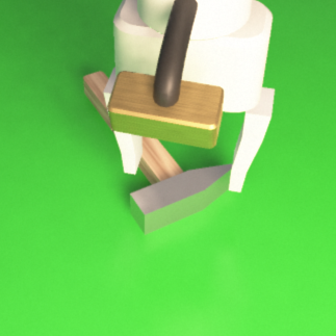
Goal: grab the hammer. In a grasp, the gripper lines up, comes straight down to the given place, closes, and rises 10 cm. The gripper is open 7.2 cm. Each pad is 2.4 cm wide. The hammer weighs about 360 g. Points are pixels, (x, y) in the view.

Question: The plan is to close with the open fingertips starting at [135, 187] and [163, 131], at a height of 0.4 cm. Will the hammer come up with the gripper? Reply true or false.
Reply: true
